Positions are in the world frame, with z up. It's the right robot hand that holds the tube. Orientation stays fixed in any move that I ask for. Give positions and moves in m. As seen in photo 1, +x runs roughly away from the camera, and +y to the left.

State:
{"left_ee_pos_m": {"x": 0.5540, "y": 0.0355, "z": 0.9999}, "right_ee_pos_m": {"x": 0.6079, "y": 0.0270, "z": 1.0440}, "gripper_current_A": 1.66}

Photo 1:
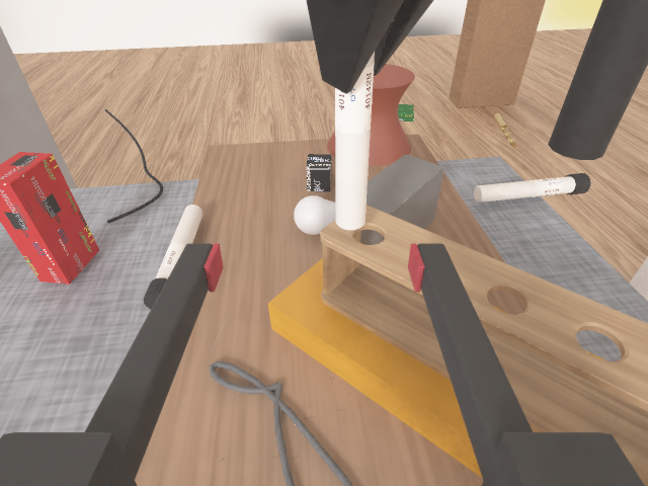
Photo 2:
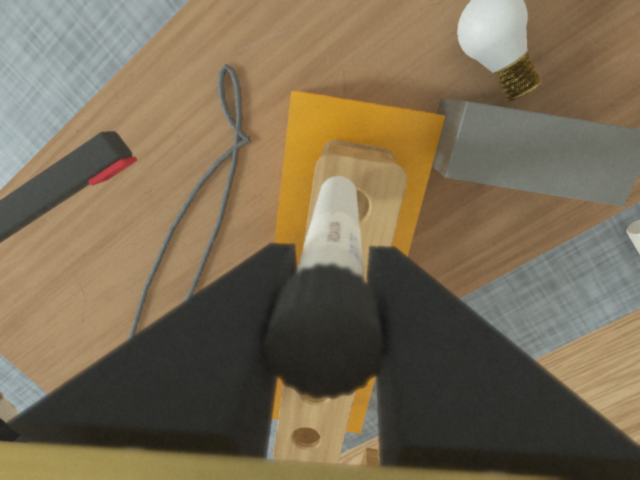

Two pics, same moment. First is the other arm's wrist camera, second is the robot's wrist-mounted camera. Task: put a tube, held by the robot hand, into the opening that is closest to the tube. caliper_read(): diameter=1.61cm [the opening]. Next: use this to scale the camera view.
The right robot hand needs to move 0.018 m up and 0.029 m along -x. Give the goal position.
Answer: {"x": 0.5789, "y": 0.0270, "z": 1.0620}
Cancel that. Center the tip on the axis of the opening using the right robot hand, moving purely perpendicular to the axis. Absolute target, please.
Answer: {"x": 0.6093, "y": 0.0175, "z": 1.0440}
